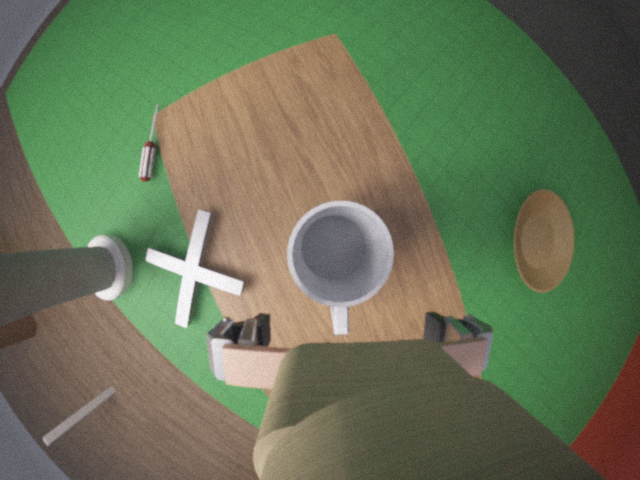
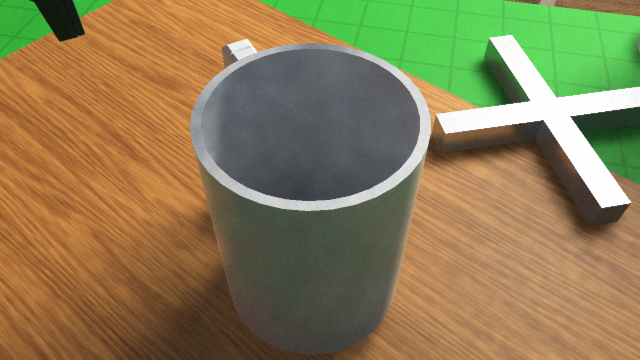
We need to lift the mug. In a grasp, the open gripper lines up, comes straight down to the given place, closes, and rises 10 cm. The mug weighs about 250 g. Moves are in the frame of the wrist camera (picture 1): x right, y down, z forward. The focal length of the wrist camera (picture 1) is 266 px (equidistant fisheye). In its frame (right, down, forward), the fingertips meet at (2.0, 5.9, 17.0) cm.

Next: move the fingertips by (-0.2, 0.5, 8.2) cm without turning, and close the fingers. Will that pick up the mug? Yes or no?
Yes

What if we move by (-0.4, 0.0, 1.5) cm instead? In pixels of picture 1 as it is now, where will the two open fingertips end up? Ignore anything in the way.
(269, 320) and (412, 319)

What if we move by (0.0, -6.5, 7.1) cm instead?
(283, 233) and (398, 234)

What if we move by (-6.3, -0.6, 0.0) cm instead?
(186, 312) and (334, 320)

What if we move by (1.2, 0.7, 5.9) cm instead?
(296, 314) and (411, 312)
